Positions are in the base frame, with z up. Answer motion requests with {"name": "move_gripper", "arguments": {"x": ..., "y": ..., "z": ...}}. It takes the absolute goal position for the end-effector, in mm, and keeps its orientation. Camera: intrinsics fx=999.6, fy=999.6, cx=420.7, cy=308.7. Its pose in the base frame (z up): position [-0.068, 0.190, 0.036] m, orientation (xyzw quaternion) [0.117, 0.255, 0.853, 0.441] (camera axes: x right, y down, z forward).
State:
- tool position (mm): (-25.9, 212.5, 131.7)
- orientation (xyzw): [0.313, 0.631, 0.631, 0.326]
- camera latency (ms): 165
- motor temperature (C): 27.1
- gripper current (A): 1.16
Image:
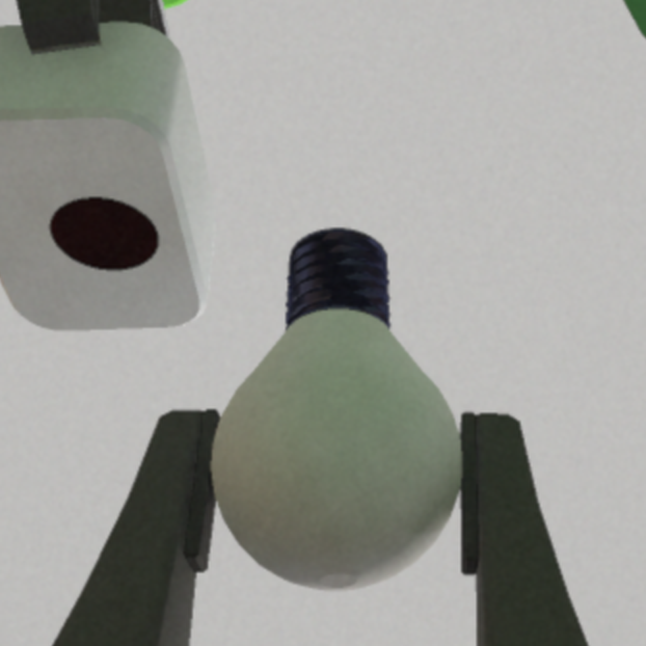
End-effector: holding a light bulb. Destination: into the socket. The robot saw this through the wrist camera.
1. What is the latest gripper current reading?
1.16 A

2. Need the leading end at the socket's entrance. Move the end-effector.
{"name": "move_gripper", "arguments": {"x": -8.2, "y": 191.3, "z": 130.7}}
